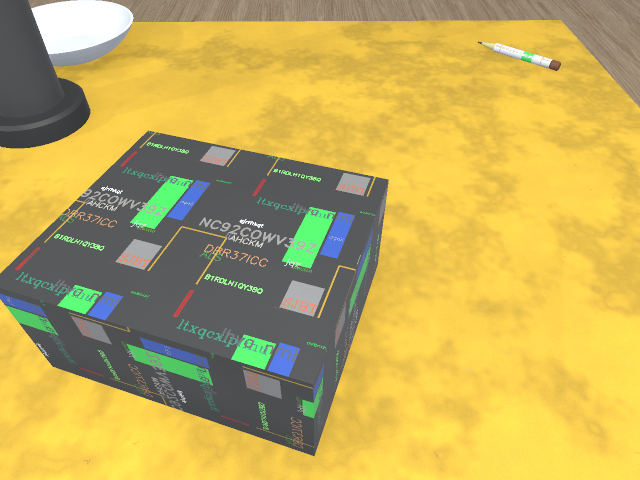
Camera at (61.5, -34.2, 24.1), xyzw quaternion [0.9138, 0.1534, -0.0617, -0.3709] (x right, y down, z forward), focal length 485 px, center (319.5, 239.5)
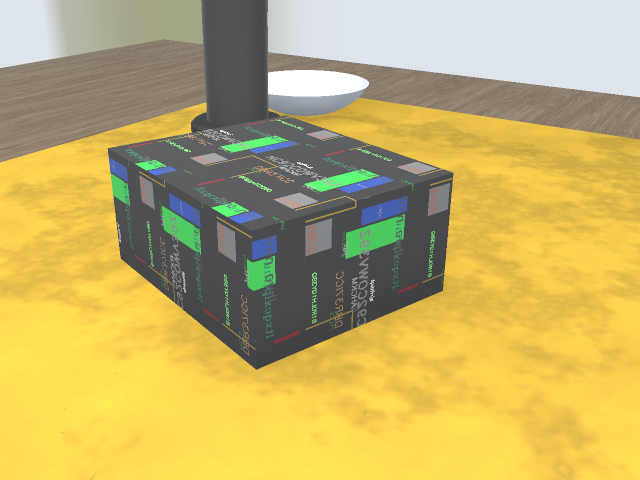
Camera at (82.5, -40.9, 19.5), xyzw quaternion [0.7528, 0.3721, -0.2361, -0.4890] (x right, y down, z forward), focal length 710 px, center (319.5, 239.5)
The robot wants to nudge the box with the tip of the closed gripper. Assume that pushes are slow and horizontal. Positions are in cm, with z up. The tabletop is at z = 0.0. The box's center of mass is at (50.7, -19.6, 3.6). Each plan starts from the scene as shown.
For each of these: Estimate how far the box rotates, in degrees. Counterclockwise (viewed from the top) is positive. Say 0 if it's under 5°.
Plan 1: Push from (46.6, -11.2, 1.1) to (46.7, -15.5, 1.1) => 16
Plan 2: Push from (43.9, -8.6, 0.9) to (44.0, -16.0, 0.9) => 19
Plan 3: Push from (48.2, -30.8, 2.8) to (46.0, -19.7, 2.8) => -33
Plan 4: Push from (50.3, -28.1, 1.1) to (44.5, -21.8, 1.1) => -31
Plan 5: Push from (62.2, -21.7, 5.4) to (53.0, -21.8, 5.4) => -15
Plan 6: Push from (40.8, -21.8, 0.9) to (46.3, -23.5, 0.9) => 16
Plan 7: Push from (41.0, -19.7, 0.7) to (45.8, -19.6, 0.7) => 0
